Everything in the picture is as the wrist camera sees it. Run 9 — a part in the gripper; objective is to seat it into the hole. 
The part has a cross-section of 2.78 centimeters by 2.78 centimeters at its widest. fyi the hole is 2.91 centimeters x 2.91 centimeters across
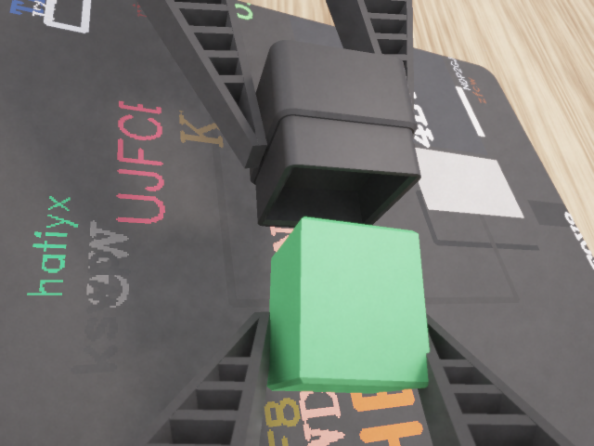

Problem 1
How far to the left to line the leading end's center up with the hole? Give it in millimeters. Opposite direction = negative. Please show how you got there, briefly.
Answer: Leading end at [339, 243], hole at [333, 202]
Gap along the axis ≈ 11.2 mm
Pushed straight in, it lands at [334, 202]
Its miss has a component of 0.2 px to the right
Scale that way ≈ 3.9 px/mm
Offset = 0.2 / 3.9 = 0.1 mm
=> +0.1
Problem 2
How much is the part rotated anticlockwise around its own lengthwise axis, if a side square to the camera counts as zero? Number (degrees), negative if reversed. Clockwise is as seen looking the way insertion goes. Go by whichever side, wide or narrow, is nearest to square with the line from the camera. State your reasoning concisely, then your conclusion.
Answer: Across its leading end, its midline runs from [288, 237] to [386, 248]
Square to the camera, that would run from [287, 244] to [391, 242]
So it's rolled about 21° clockwise
=> -21
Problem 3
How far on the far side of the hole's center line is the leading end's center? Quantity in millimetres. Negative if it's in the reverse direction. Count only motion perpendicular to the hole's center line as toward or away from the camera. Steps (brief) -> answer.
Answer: Leading end at [339, 243], hole at [333, 202]
Gap along the axis ≈ 11.2 mm
Pushed straight in, it lands at [334, 202]
Its miss has a component of 0.3 px further from the camera
Scale that way ≈ 1.68 px/mm
Offset = 0.3 / 1.68 = 0.2 mm
=> +0.2
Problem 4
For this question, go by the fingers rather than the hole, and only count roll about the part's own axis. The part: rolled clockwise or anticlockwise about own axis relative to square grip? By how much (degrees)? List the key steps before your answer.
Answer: Across its leading end, its midline runs from [288, 237] to [386, 248]
Square in the fingers, that would run from [287, 243] to [391, 243]
So it's rolled about 19° clockwise
=> Clockwise, 19°
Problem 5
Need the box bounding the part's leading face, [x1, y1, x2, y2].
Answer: [275, 216, 411, 263]
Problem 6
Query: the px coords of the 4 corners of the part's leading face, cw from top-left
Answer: [304, 216], [411, 230], [365, 263], [275, 253]
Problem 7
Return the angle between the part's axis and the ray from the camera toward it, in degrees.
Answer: 70°
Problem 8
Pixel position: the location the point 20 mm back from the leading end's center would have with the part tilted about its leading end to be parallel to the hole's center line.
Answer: [349, 323]
